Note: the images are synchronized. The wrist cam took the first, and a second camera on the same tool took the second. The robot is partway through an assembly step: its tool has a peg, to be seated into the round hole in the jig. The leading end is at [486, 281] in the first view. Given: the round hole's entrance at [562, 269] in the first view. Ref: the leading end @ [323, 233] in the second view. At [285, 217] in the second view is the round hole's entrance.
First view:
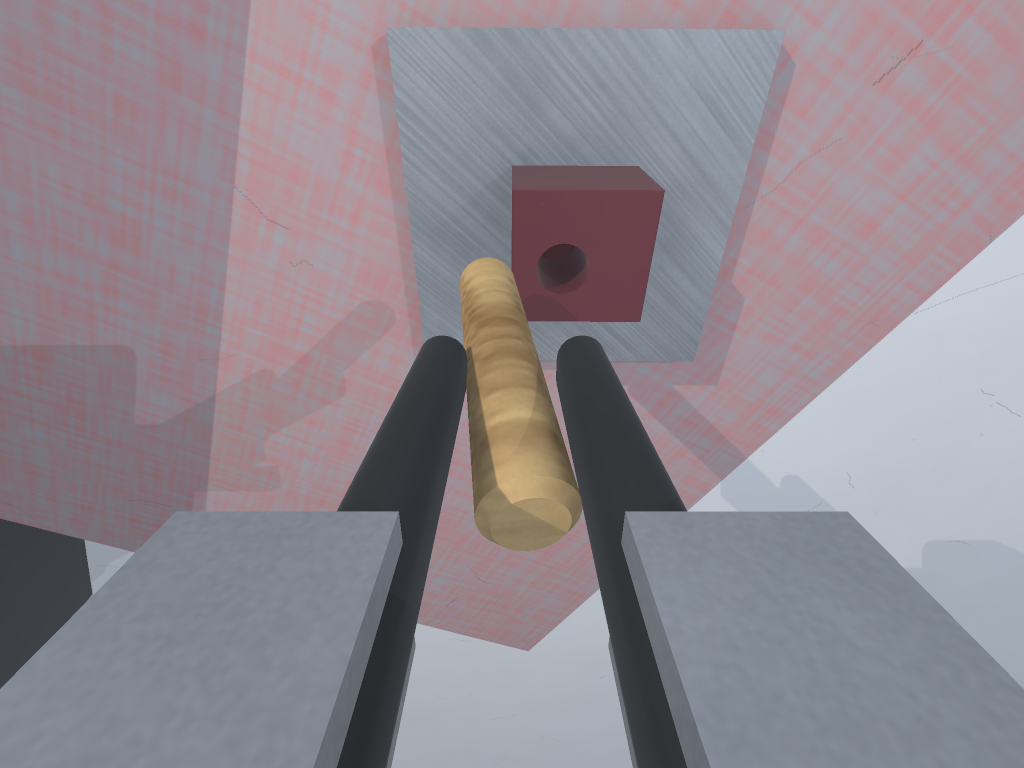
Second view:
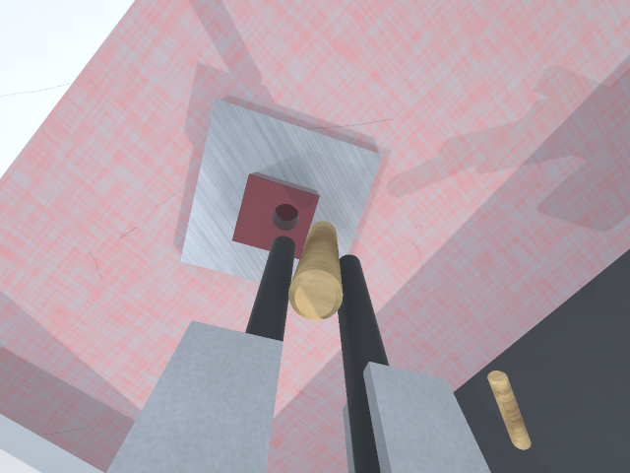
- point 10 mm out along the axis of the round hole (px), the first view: [565, 283]
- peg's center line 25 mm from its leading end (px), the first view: [494, 323]
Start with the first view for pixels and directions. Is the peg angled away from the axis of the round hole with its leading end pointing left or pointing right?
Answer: left
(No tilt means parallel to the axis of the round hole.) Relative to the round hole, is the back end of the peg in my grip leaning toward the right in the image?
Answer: Yes
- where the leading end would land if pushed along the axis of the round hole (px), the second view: [321, 229]
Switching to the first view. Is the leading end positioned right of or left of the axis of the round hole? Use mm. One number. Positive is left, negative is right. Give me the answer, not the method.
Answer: 22.3
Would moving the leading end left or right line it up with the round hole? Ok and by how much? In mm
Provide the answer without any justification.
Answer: 22.3 mm right
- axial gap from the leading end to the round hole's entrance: 11.0 mm
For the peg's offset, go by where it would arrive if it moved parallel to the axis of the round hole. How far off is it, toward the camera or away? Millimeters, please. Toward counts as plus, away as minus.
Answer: +2.7 mm
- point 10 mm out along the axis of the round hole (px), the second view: [284, 220]
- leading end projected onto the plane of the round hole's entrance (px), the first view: [488, 266]
